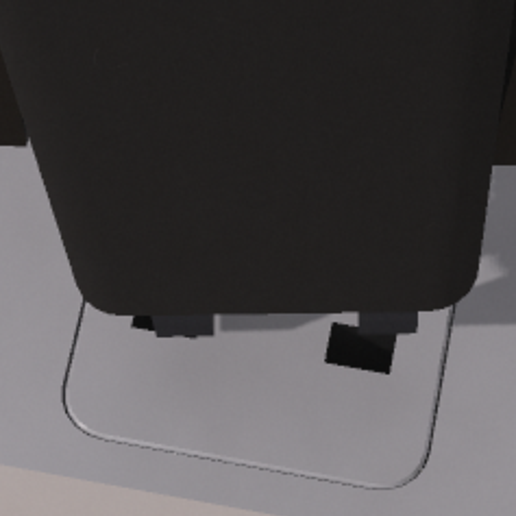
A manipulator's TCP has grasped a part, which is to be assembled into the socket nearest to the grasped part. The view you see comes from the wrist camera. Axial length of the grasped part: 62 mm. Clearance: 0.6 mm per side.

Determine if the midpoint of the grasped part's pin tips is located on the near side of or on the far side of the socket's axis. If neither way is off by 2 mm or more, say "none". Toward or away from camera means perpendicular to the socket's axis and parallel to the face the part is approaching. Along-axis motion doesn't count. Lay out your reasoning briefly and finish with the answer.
Tip at (286, 321), socket at (264, 330)
Gap along the axis ≈ 4.3 mm
Pushed straight in, it lands at (285, 343)
Its miss has a component of 11.3 px to the near side
Scale that way ≈ 8.07 px/mm
Offset = 11.3 / 8.07 = 1.4 mm
=> none
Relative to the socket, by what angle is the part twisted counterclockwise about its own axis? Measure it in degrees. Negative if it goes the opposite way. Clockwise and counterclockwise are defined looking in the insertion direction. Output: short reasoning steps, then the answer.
Across its tip, its midline runs from (157, 323) to (416, 319)
Matched to the socket, that would run from (160, 304) to (415, 338)
So it's rolled about 9° counterclockwise
=> 9
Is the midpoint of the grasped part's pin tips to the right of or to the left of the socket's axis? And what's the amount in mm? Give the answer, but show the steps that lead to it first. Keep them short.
Tip at (286, 321), socket at (264, 330)
Gap along the axis ≈ 4.3 mm
Pushed straight in, it lands at (285, 343)
Its miss has a component of 21.4 px right
Scale that way ≈ 8.92 px/mm
Offset = 21.4 / 8.92 = 2.4 mm
=> Right, 2.4 mm
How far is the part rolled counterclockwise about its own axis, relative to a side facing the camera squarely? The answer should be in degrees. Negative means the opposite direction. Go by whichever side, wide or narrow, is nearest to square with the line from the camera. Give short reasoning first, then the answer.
Across its tip, its midline runs from (157, 323) to (416, 319)
Square to the camera, that would run from (157, 334) to (416, 308)
So it's rolled about 5° clockwise
=> -5
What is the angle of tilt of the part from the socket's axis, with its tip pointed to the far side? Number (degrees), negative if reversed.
-1
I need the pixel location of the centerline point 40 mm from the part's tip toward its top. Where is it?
(262, 37)
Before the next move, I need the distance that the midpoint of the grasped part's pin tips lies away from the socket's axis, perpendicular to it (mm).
2.8 mm
